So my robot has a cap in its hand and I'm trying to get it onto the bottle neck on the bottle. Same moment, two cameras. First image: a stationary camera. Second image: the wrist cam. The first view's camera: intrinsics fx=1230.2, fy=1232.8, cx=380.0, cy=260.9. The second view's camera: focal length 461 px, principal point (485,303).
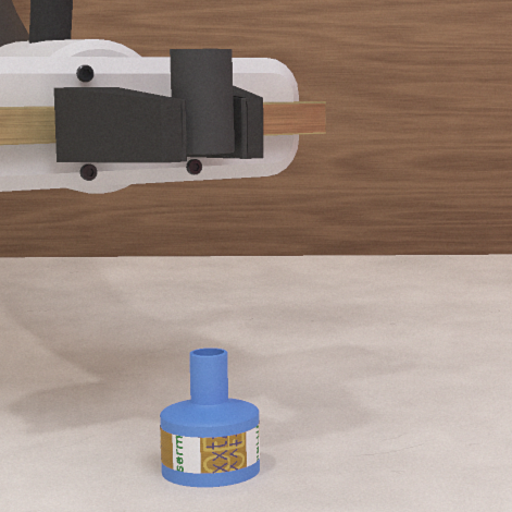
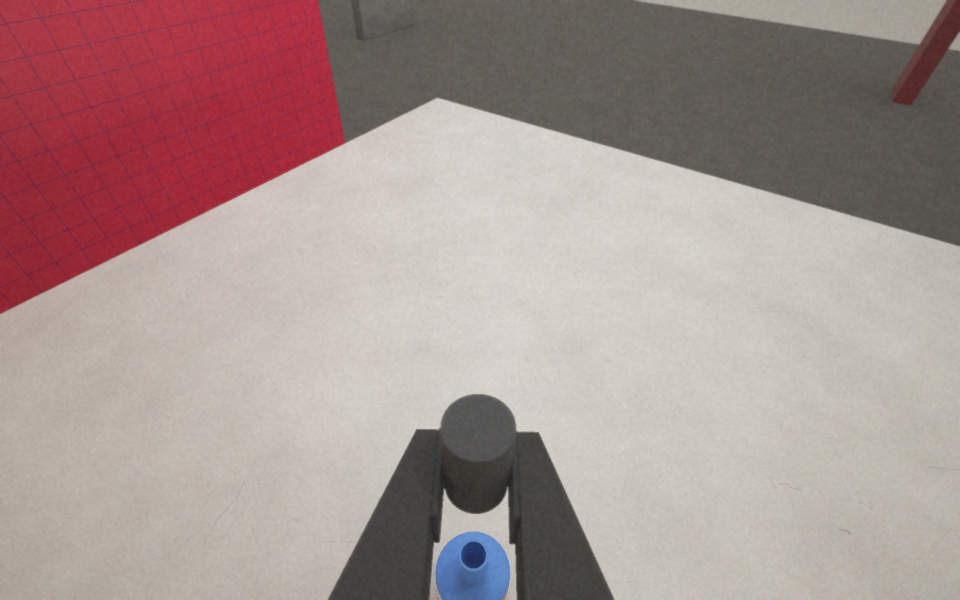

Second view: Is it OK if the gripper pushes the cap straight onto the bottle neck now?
Yes. It's lined up and straight, so guide it straight on.
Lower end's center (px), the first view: (203,152)
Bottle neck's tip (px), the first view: (208,352)
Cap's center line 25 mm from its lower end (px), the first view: (201,59)
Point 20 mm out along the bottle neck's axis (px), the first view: (206,281)
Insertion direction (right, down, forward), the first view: [0.00, 0.99, 0.16]
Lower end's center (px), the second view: (476,481)
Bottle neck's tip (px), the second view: (473,554)
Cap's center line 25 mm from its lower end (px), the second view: (478,431)
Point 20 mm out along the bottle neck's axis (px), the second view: (474,533)
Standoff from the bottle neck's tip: 0.056 m
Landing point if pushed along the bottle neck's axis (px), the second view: (473,554)
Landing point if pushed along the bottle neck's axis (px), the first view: (208,352)
